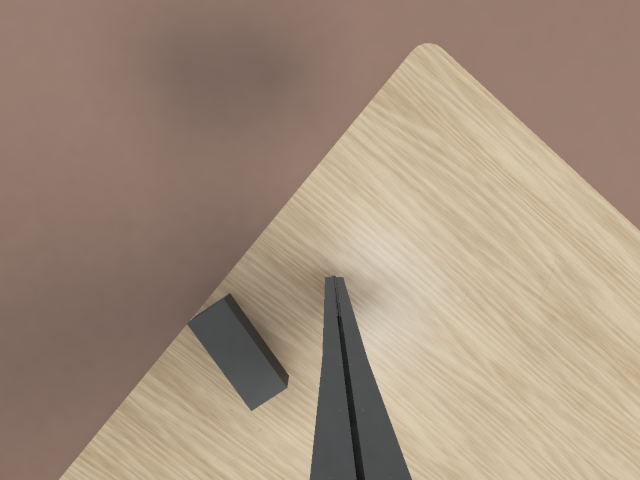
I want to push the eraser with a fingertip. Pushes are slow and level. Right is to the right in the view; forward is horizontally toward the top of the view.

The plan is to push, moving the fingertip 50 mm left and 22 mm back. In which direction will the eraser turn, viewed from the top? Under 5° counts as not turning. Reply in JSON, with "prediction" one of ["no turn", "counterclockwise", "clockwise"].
{"prediction": "counterclockwise"}

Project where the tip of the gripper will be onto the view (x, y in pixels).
(235, 331)

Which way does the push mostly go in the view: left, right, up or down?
left
